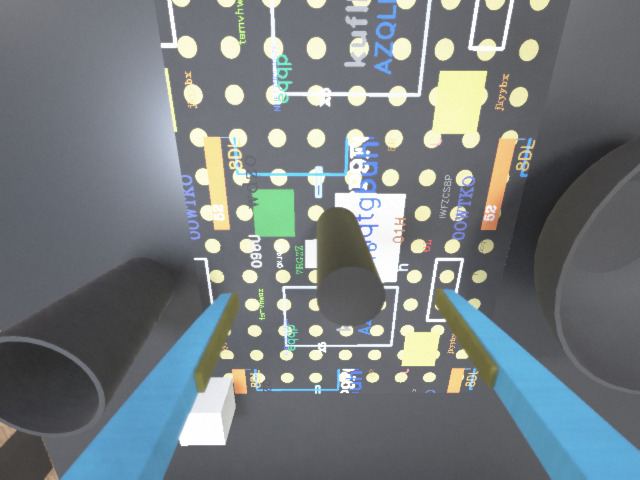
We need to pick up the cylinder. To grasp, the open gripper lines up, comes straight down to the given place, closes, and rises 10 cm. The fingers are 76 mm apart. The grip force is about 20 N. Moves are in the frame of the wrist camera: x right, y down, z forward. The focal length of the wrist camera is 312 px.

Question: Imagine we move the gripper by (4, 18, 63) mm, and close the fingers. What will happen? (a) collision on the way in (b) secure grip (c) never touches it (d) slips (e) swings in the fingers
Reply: c

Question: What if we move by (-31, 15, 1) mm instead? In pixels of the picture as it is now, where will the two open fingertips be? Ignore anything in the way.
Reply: (159, 337) and (354, 334)

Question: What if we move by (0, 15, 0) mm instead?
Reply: (238, 337) and (434, 334)
